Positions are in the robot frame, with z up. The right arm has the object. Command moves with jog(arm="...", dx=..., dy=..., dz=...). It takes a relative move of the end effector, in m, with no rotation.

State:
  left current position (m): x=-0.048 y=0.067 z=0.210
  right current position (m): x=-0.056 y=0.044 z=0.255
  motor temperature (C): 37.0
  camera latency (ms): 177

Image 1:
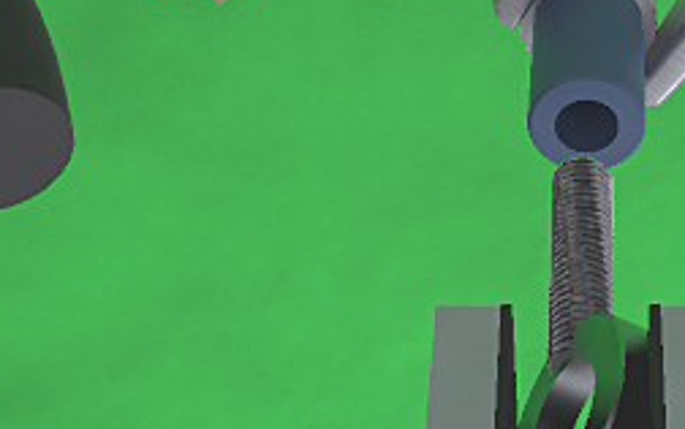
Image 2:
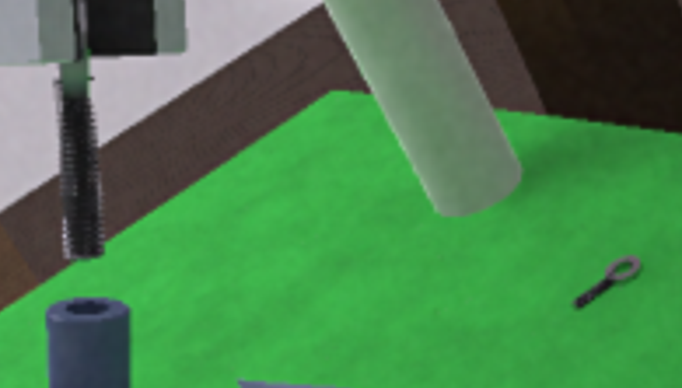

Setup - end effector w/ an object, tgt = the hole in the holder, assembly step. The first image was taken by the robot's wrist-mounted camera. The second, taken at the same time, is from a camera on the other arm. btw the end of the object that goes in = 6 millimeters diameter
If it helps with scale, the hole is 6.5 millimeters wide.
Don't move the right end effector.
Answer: jog(arm="right", dx=0.000, dy=0.000, dz=0.000)
